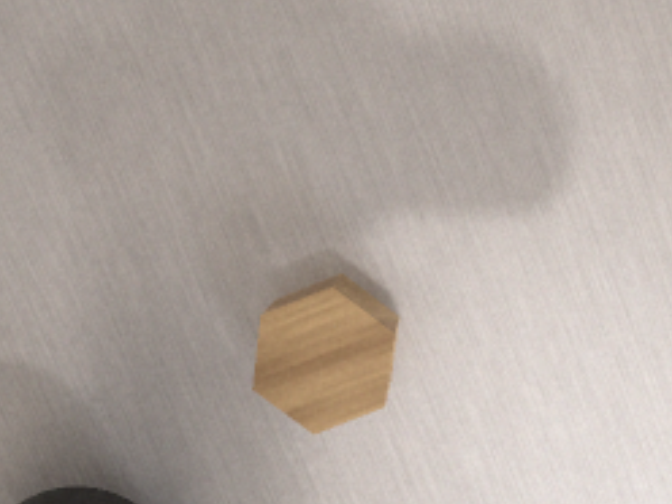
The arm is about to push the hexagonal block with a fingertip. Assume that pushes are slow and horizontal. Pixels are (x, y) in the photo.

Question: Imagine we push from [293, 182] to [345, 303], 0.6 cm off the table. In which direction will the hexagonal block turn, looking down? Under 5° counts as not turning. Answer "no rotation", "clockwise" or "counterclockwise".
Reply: clockwise
